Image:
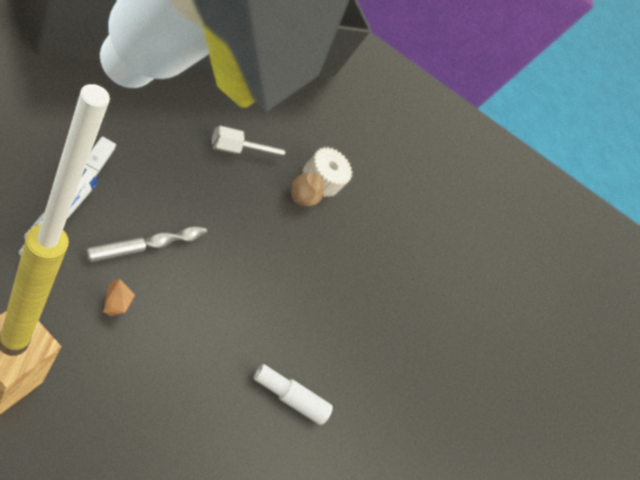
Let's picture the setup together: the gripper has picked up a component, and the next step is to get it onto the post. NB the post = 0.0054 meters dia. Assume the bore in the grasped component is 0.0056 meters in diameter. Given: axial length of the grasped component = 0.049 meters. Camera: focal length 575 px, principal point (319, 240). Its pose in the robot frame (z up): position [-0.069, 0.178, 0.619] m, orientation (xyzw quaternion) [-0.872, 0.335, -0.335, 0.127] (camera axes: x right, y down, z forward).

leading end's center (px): (129, 60)
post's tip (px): (95, 94)
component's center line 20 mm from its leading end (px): (154, 34)
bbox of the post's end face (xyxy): [81, 83, 109, 105]
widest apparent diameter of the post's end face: 30 px
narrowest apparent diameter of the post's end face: 20 px
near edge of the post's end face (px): (92, 104)
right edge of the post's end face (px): (109, 100)
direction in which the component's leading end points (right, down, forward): [-0.48, -0.07, 0.87]
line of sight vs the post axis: 42°
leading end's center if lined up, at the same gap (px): (110, 48)
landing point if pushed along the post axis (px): (112, 105)

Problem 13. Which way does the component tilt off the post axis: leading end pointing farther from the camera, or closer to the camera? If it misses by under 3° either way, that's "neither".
farther

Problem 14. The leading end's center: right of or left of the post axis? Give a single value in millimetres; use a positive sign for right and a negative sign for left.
4

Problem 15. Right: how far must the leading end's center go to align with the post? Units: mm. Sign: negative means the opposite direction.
-4

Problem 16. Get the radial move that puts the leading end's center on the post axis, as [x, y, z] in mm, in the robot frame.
[-1.3, 3.4, 0.0]

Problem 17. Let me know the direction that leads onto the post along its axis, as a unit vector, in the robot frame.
[0.00, 0.00, -1.00]

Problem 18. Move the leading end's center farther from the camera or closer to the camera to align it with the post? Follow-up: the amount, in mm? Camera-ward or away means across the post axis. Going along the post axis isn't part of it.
1 mm farther

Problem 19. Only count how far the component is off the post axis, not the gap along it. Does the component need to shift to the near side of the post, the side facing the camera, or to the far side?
far

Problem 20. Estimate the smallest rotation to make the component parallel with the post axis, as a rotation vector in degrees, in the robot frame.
[-23, 21, 0]

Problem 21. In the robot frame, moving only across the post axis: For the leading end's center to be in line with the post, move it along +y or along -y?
+y
